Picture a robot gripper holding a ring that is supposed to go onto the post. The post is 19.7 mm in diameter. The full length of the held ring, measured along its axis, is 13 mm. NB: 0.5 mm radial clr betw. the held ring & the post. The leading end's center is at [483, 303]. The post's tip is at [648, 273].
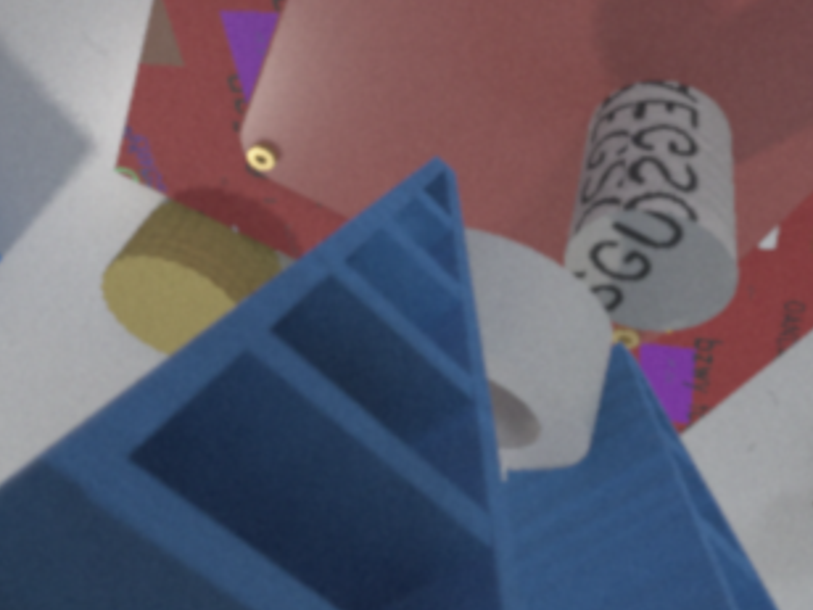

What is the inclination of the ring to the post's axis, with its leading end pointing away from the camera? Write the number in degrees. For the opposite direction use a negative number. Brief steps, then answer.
Leading end at [483, 303]
10 mm back along its center line: [456, 381]
If it were straight, that would be at [463, 374]
The difference has a component of 11.1 px further from the camera
At about 5.58 px/mm, that's 11.1 / 5.58 = 2.0 mm
Its back end leans asin(2.0 / 10) = 12° that way, so its leading end points nearer to the camera
Answer: -12
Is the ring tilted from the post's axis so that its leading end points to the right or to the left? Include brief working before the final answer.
Leading end at [483, 303]
10 mm back along its center line: [456, 381]
If it were straight, that would be at [463, 374]
The difference has a component of 7.2 px to the left
At about 9.13 px/mm, that's 7.2 / 9.13 = 0.8 mm
Its back end leans asin(0.8 / 10) = 5° that way, so its leading end points to the right
Answer: Right
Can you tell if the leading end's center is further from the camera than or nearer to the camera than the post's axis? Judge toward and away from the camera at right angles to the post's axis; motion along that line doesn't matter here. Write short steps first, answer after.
Leading end at [483, 303], post at [648, 273]
Gap along the axis ≈ 5.0 mm
Pushed straight on, it lands at [492, 272]
Its miss has a component of 30.4 px further from the camera
Scale that way ≈ 5.8 px/mm
Offset = 30.4 / 5.8 = 5.2 mm
Answer: Further
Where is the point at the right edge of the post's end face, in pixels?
[734, 291]
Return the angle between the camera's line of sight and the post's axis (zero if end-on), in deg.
46 deg
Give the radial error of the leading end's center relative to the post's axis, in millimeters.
19.0 mm
